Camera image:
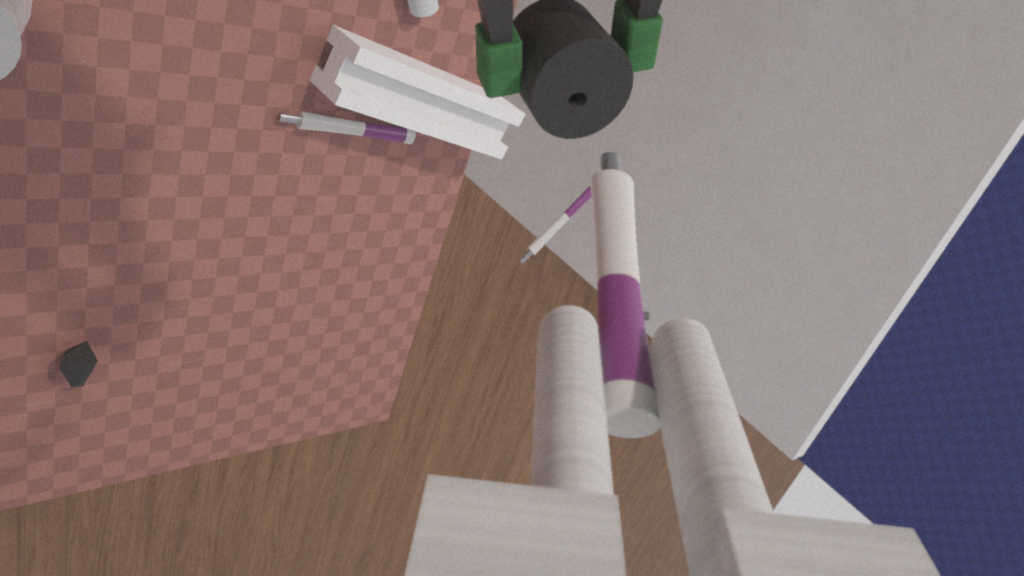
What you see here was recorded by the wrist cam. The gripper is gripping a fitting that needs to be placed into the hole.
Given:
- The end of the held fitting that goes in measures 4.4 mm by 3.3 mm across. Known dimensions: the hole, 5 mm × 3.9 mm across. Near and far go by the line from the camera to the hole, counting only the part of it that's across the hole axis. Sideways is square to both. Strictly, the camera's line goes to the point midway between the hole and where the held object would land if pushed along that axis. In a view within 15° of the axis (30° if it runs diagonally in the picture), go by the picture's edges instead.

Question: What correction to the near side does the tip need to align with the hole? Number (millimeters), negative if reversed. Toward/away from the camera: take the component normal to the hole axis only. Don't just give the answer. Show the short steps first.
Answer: Tip at [610, 158], hole at [577, 100]
Gap along the axis ≈ 22.3 mm
Pushed straight in, it lands at [574, 108]
Its miss has a component of 4.2 px to the far side
Scale that way ≈ 3.29 px/mm
Offset = 4.2 / 3.29 = 1.3 mm
So: 1.3
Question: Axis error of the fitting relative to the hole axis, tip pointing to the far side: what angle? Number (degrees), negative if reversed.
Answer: 18
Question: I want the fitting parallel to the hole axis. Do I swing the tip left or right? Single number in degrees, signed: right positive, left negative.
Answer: -14
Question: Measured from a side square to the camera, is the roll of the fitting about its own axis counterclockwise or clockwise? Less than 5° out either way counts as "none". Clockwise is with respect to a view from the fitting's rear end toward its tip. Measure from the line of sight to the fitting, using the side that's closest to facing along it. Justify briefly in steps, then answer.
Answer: Across its tip, its midline runs from [600, 157] to [619, 159]
Square to the camera, that would run from [600, 159] to [619, 157]
So it's rolled about 13° clockwise
So: Clockwise
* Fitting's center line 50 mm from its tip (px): [619, 295]
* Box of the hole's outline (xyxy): [568, 93, 587, 107]
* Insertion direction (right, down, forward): [-0.30, -0.67, 0.68]
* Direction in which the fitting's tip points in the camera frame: [0.07, -0.61, 0.79]
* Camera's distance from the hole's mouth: 18.9 cm
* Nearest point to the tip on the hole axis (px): [613, 150]
